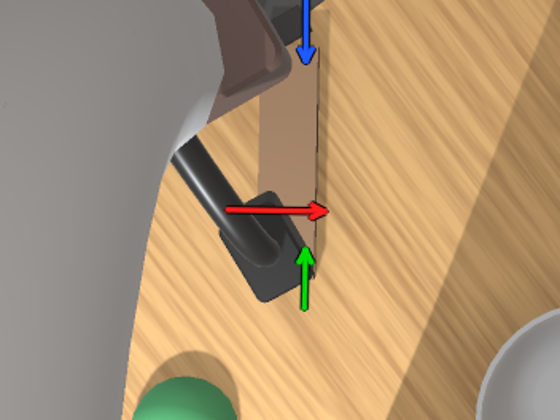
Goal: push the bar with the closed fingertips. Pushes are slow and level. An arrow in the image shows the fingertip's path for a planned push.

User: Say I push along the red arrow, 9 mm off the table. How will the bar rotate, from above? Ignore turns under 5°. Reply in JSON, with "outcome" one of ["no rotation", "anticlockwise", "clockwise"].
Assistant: {"outcome": "anticlockwise"}
